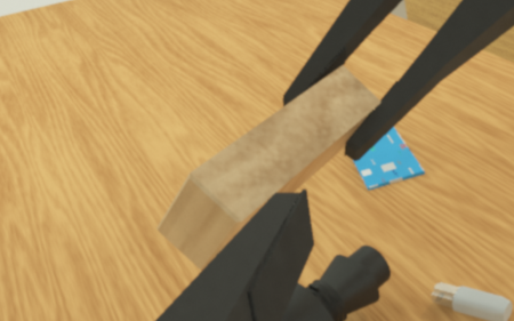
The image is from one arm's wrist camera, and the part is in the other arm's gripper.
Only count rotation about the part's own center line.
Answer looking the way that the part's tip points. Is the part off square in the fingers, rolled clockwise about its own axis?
No
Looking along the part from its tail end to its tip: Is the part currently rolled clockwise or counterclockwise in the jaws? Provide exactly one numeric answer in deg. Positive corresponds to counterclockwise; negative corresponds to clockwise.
11
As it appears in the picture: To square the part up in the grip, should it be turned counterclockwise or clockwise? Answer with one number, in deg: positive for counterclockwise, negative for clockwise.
11
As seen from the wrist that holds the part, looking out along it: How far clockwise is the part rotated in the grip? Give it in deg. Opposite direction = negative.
-11
